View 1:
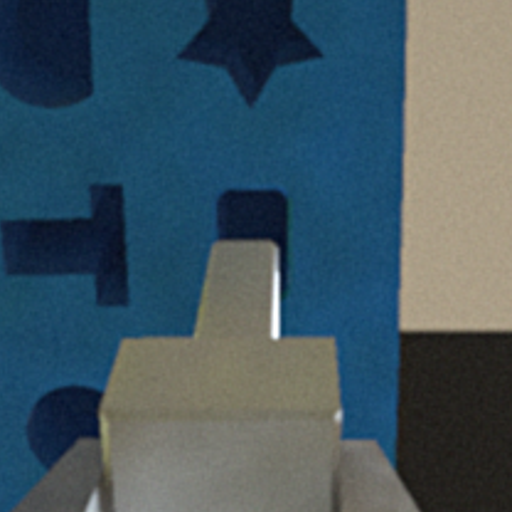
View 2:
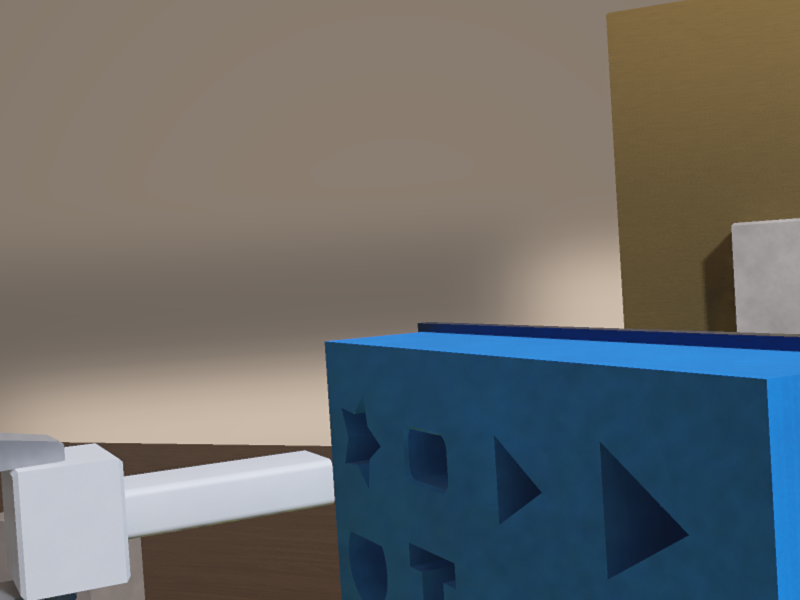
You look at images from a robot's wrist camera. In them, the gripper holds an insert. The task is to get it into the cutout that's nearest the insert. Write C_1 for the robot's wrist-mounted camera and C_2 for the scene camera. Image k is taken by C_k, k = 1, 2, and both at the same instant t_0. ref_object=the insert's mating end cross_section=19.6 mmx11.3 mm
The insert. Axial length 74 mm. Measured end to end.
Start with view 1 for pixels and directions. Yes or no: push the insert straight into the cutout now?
Yes. It's lined up and straight, so push it straight in.
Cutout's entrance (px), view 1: (252,244)
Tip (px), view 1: (245,294)
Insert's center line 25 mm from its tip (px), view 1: (239,351)
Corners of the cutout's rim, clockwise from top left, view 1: (215,190), (288,190), (288,297), (218,297)
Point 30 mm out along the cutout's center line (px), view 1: (247,298)
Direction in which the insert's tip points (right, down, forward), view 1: [-0.01, -0.41, 0.91]
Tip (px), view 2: (318,476)
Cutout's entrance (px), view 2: (424,459)
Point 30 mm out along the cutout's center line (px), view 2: (321,475)
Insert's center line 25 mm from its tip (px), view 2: (223,491)
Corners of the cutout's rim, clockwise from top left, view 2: (404,428), (443,437), (447,492), (407,478)
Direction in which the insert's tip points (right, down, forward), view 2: [0.89, -0.07, 0.45]
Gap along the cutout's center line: 30.5 mm
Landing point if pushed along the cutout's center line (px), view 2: (423,459)
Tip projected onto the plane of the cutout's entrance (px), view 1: (251,240)
